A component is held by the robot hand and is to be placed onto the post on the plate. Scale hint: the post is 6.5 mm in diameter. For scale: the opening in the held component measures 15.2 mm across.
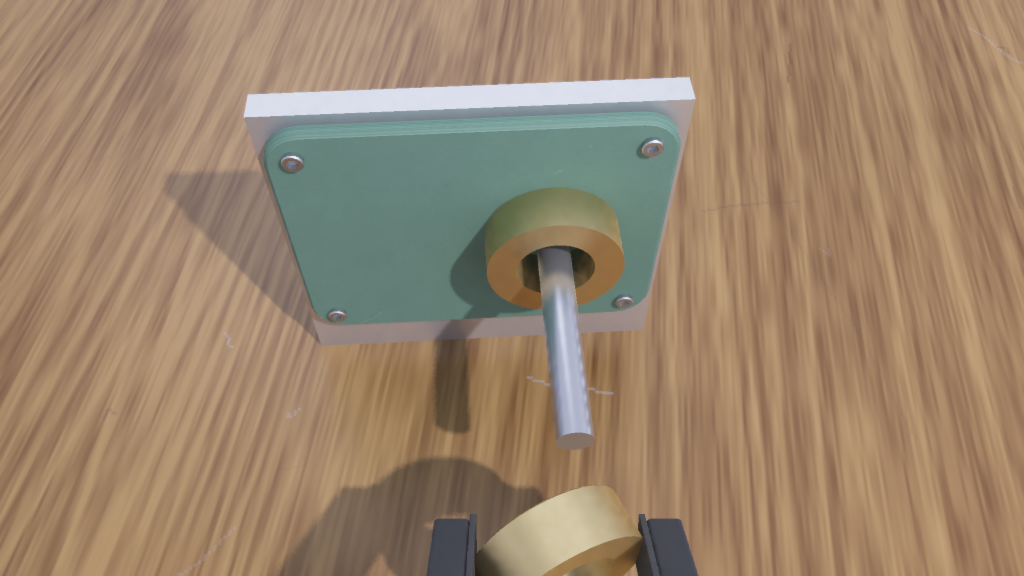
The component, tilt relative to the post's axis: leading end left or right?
Left

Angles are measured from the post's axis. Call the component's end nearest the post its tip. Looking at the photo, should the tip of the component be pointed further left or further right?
It should be pointed further right.

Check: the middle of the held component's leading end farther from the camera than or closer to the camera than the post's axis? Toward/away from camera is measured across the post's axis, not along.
Farther

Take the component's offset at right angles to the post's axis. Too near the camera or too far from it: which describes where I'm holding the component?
Too far from it.

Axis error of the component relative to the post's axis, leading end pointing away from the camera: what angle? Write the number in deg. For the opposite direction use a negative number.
0

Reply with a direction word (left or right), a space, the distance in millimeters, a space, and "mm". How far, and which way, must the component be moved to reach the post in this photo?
right 6.6 mm

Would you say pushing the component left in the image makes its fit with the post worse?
Yes
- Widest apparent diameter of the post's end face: 39 px
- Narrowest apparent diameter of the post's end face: 17 px
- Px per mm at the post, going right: 6.0
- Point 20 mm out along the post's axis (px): (588, 560)
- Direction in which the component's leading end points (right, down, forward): [-0.45, -0.70, 0.56]
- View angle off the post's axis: 64°
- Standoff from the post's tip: 13.3 mm
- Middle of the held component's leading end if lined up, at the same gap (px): (583, 518)
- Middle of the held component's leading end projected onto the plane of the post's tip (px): (537, 457)
